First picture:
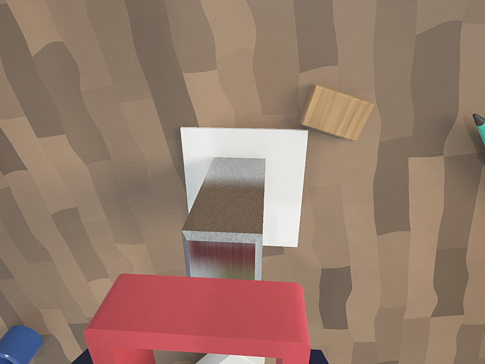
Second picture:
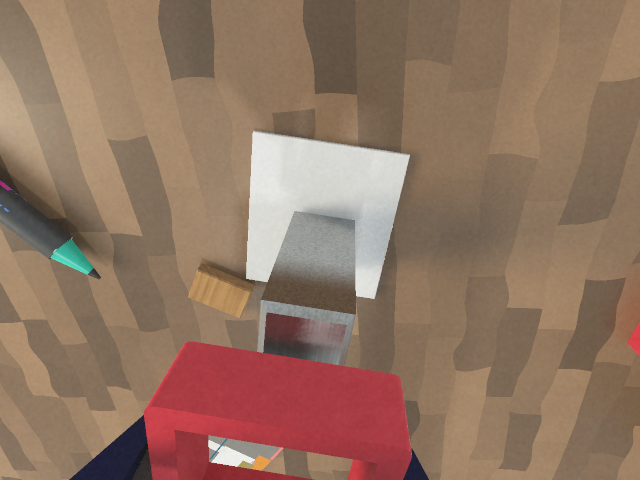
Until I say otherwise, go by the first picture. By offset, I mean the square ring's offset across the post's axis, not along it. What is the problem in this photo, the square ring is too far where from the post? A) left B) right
B
